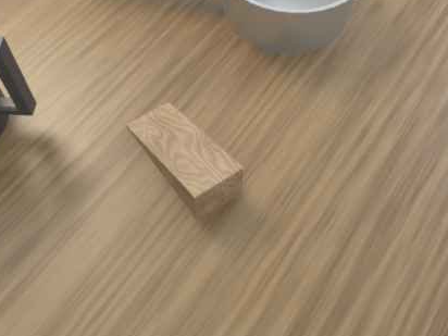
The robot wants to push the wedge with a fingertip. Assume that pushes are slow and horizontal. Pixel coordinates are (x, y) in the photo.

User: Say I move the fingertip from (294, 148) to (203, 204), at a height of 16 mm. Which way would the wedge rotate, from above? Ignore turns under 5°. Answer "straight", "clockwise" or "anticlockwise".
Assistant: clockwise

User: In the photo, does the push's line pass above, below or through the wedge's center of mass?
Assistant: Below it

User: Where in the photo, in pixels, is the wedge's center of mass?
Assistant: (191, 163)

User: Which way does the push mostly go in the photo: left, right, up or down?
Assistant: left
